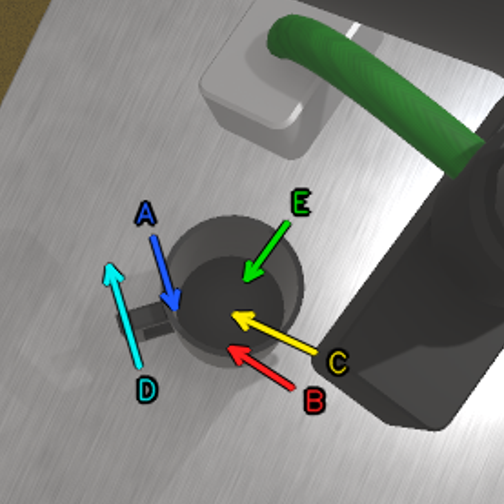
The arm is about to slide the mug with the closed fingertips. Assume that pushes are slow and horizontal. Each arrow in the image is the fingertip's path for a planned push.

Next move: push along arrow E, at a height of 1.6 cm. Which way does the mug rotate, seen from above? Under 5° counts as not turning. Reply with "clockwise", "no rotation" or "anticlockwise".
no rotation
